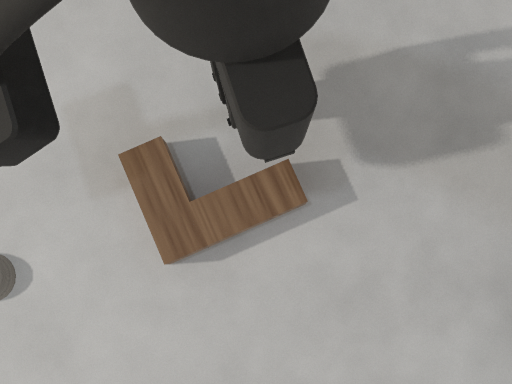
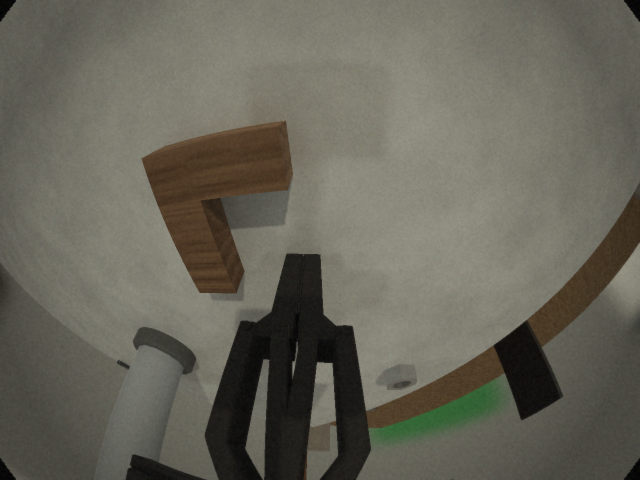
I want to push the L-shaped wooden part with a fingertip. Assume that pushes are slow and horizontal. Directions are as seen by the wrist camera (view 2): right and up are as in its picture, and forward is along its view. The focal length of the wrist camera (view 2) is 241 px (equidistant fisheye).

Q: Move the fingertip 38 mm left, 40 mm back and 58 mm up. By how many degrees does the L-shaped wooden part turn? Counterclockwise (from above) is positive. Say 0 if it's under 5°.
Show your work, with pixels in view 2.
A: The push goes from (303, 268) to (223, 159).
In view 2, it goes mostly up.
The center of mass is at (209, 205).
The push's line passes right of the center of mass.
Pushing up, right of the center of mass, turns it counterclockwise.
Answer: 27

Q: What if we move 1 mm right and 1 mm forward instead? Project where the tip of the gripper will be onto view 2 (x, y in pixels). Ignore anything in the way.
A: (305, 268)
